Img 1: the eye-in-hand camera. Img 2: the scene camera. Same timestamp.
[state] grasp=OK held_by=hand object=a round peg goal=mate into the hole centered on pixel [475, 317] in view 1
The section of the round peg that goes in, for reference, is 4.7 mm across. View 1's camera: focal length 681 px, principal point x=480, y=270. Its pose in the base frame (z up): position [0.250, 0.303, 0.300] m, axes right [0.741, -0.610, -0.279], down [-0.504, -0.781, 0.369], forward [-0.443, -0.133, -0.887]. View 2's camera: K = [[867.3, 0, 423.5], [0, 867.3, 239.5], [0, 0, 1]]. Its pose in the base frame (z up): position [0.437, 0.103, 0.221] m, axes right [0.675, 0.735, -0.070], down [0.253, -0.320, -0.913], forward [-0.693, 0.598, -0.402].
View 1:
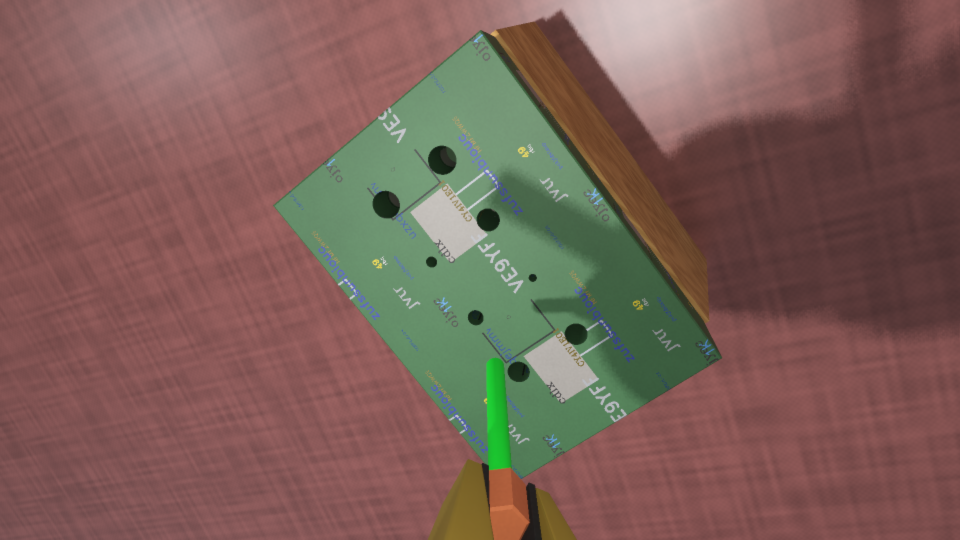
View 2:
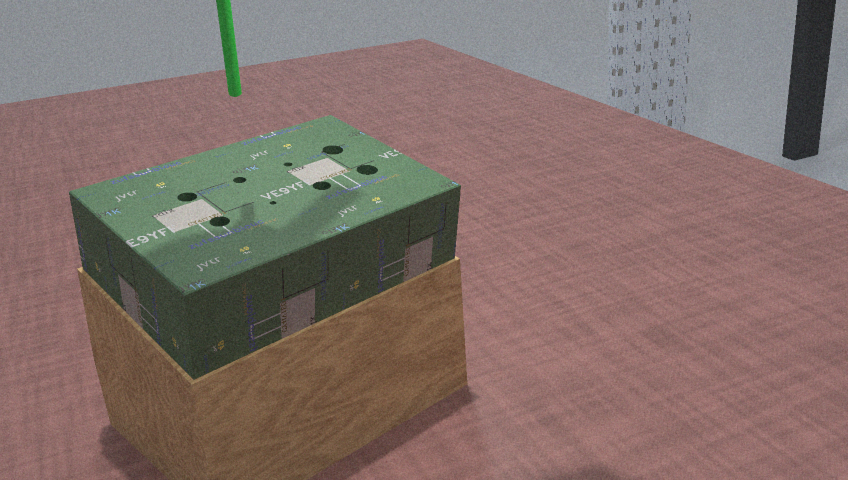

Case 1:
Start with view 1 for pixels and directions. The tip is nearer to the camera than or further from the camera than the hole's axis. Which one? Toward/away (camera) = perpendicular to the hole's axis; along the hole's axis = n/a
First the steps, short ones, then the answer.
View 1: tip at x=495, y=365, hole at x=475, y=317
View 2: tip at x=235, y=94, hole at x=239, y=180
Let g be the gap along the axis, d the offset away from view 1's camera, and s the offset to the right in view 1
s ≈ 10.0 mm
In view 1 it looks 9.5 mm out along the axis: 0.37 g + 0.93 d - 0.06 s = 9.5
In view 2 it looks 31.0 mm out along the axis: 0.89 g + 0.2 d - 0.42 s = 31.0
Solving: g = 40.8 mm, d = -5.4 mm
Final answer: nearer
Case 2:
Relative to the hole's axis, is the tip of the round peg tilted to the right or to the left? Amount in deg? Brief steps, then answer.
Tip at x=495, y=365
50 mm back along its center line: x=500, y=478
If it were straight, that would be at x=465, y=468
The difference has a component of 36.7 px to the right
At about 5.13 px/mm, that's 36.7 / 5.13 = 7.2 mm
Its tail end leans asin(7.2 / 50) = 8° that way, so its tip points to the left
Final answer: left, 8 degrees
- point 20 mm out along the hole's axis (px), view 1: x=466, y=340
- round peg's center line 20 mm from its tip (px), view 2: x=228, y=43
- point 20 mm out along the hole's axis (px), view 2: x=236, y=134
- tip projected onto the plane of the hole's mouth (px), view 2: x=241, y=193
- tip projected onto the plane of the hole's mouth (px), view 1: x=509, y=314
